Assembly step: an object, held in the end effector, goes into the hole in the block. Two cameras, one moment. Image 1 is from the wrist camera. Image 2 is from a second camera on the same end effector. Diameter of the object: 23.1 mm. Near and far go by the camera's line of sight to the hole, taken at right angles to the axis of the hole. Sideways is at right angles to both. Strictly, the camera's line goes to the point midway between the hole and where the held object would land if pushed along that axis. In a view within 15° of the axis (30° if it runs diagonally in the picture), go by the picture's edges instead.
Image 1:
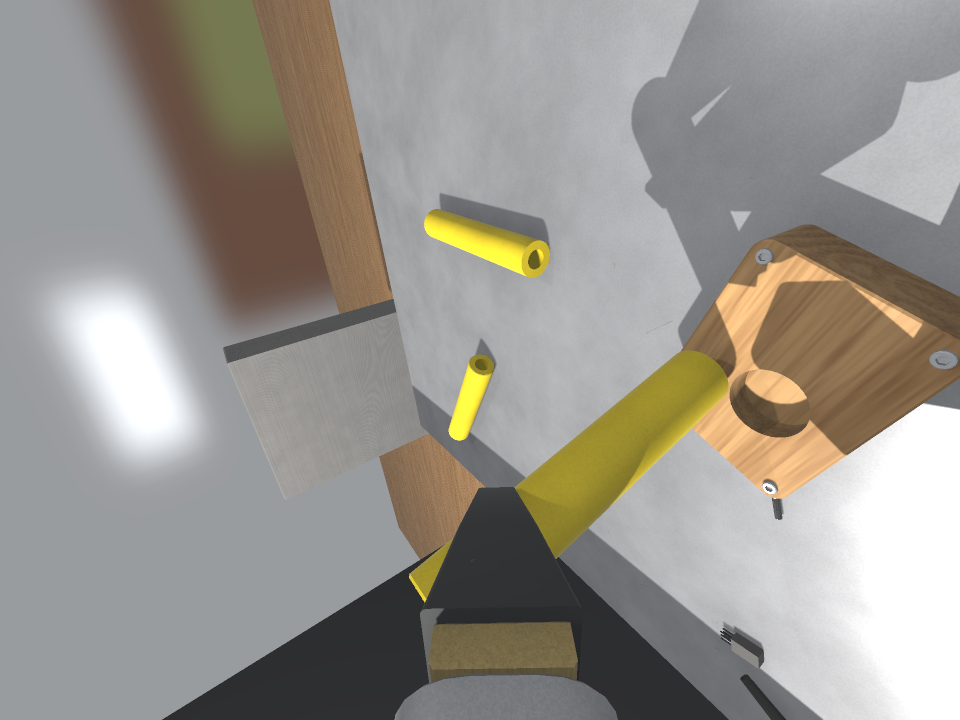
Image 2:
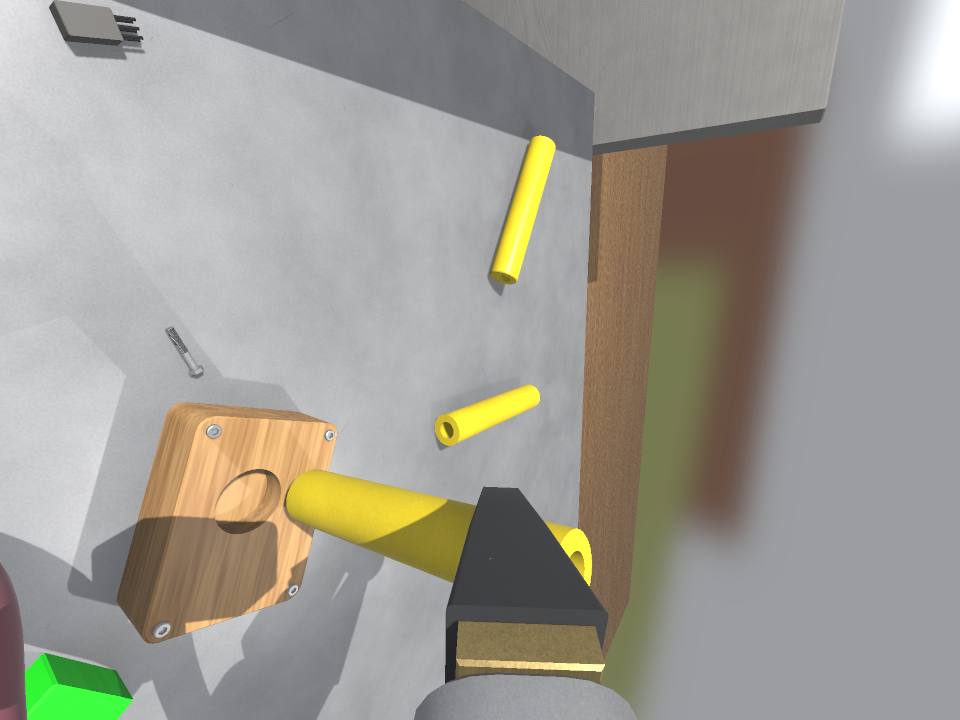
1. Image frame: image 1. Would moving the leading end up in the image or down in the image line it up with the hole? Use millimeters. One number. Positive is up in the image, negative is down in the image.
-21.4
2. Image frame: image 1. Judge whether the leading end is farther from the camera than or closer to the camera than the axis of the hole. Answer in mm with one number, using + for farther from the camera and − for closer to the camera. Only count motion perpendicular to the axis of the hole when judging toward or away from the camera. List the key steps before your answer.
Image 1: leading end at (697, 376), hole at (767, 403)
Image 2: leading end at (312, 496), hole at (249, 501)
Let g be the gap along the axis, d the offset away from image 1's camera, and s the offset downward in image 1
s ≈ -21.4 mm
In image 1 it looks 9.4 mm out along the axis: 0.58 g + 0.81 d + 0.08 s = 9.4
In image 2 it looks 19.3 mm out along the axis: 0.59 g - 0.29 d - 0.76 s = 19.3
Solving: g = 8.8 mm, d = 7.4 mm
=> 7.4
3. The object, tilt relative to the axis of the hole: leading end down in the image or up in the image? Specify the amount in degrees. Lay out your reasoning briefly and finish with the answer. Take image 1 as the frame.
Leading end at (697, 376)
50 mm back along its center line: (613, 451)
If it were straight, that would be at (610, 428)
The difference has a component of 19.7 px down in the image
At about 3.14 px/mm, that's 19.7 / 3.14 = 6.3 mm
Its back end leans asin(6.3 / 50) = 7° that way, so its leading end points up in the image
=> up, 7°
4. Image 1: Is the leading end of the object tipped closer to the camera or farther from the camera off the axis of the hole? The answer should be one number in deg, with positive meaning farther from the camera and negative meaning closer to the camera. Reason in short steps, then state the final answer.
If it were straight, the object would be seen about 39° from end-on
It's seen about 46° from end-on
Its back end leans 46 - 39 = 7° farther from the camera, so its leading end points closer to the camera
=> -7
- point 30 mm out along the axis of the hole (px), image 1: (721, 438)
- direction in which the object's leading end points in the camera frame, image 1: [0.78, -0.49, 0.39]
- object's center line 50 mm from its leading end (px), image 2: (384, 518)
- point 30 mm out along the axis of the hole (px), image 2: (291, 527)
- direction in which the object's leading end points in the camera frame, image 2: [-0.79, 0.04, 0.62]
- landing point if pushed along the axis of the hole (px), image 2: (300, 489)
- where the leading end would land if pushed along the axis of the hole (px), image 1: (711, 368)
